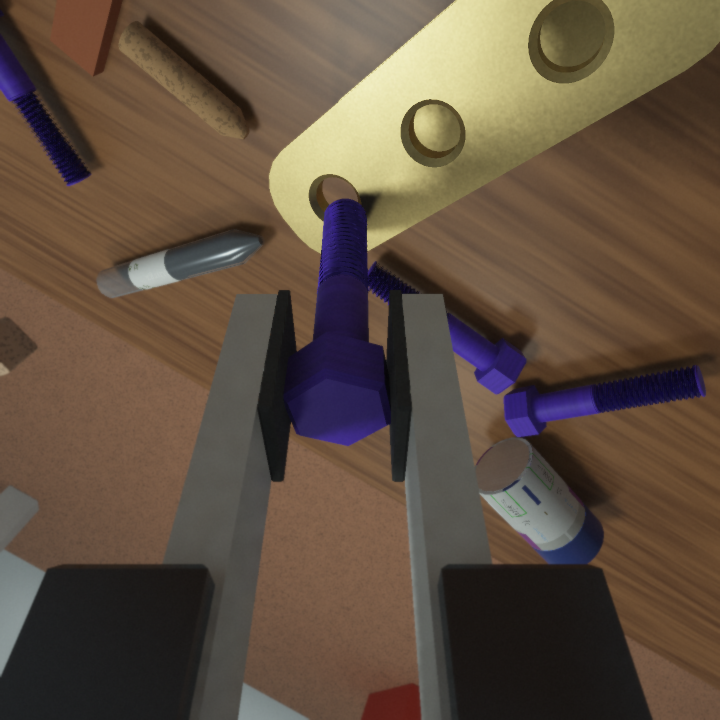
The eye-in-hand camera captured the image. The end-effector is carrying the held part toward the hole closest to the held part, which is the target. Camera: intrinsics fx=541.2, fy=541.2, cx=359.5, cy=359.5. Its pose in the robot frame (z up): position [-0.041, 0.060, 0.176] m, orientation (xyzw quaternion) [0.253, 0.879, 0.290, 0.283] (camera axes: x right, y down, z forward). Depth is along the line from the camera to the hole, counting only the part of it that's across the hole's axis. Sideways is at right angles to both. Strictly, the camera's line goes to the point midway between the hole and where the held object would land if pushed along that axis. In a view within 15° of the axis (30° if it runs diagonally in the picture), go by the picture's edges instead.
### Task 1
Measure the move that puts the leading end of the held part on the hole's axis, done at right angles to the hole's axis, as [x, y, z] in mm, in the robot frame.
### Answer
[1.1, -4.8, 0.0]
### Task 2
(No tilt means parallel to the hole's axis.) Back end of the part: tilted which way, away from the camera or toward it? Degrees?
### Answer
Toward the camera, 13°
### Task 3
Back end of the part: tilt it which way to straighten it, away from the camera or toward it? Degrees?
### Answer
Away from the camera, 13°
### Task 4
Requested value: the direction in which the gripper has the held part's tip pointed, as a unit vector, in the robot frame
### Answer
[0.27, -0.22, -0.94]
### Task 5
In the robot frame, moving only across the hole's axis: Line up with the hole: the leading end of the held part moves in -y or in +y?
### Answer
-y
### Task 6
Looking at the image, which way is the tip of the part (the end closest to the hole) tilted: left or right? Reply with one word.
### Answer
left
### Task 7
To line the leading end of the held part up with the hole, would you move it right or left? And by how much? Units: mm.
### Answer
4.9 mm left
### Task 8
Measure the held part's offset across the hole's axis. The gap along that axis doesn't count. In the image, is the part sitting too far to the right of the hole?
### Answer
Yes
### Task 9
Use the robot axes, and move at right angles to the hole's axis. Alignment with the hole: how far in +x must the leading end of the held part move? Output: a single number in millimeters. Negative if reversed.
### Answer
1.1
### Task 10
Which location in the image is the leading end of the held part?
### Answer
(345, 217)
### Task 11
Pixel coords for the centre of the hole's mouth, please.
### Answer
(334, 201)
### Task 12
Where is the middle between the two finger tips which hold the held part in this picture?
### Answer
(341, 327)
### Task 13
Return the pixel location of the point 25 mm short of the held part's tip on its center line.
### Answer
(343, 268)
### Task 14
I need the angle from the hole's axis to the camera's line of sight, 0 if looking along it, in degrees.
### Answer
36
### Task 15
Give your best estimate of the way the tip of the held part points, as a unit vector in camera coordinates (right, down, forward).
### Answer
[0.00, -0.69, 0.73]
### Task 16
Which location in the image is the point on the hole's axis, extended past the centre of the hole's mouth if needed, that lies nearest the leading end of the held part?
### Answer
(331, 205)
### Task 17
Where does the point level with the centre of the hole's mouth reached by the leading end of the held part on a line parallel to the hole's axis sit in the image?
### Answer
(348, 213)
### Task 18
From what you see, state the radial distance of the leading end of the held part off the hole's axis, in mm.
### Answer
4.9
